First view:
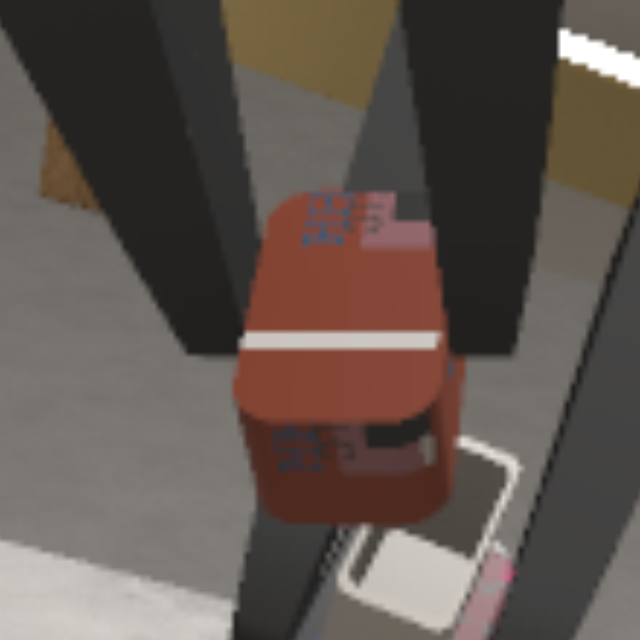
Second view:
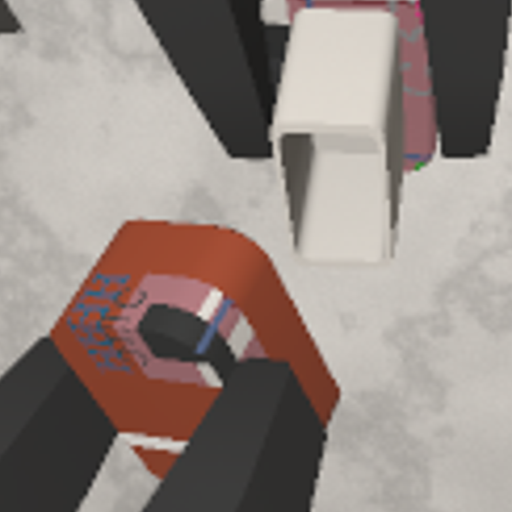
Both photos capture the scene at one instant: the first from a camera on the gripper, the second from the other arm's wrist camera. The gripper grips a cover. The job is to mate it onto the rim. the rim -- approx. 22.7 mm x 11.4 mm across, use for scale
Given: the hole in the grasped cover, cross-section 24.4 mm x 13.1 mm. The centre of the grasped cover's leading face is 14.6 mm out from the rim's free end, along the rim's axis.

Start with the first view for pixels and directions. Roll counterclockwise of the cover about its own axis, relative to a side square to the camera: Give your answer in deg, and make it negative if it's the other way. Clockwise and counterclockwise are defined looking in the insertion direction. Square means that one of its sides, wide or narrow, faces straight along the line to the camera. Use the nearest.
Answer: -13
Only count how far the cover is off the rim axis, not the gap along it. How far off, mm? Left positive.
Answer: 8.6 mm
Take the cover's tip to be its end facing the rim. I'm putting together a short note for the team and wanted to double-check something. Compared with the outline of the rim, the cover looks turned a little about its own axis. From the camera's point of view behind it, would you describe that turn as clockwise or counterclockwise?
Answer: Counterclockwise
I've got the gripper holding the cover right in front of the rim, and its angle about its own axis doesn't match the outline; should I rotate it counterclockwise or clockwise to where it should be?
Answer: Rotate it 15° clockwise.
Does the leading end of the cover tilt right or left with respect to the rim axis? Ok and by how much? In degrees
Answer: Right, 17 deg
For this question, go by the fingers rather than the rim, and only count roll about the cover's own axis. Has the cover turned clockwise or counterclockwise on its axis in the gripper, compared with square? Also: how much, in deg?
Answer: 0 deg
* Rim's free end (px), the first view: (431,522)
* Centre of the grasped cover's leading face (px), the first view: (367,406)
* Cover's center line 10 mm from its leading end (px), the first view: (354,325)
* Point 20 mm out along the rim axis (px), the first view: (475,391)
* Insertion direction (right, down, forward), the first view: [-0.27, 0.57, 0.77]
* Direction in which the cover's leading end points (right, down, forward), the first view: [0.01, 0.65, 0.76]
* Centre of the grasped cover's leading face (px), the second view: (235,316)
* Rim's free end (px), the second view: (335,200)
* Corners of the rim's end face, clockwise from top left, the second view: (268,121), (383,125), (394,269), (291,266)
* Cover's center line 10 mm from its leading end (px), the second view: (189,395)
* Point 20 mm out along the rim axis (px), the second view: (311,352)
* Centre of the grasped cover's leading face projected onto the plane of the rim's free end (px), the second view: (256,208)
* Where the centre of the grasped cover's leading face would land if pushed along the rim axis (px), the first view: (342,502)
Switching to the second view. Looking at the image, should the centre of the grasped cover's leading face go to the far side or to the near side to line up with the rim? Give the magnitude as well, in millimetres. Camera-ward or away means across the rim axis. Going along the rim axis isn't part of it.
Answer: Near side, 3.6 mm
